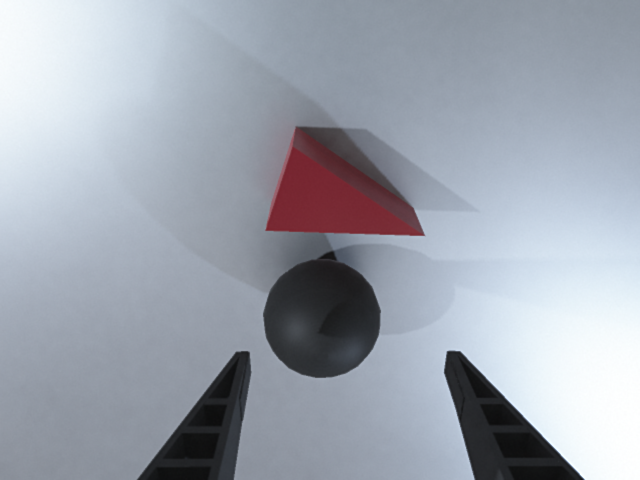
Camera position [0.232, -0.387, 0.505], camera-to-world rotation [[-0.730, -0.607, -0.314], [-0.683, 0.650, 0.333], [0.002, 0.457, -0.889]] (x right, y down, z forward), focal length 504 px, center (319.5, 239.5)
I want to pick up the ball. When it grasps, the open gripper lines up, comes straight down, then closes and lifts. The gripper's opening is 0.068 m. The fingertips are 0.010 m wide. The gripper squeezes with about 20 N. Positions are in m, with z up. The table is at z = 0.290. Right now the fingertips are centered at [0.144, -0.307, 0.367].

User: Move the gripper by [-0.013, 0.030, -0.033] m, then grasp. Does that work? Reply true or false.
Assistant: false

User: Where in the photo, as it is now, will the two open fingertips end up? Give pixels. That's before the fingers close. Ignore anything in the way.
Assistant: [239, 366] and [395, 366]
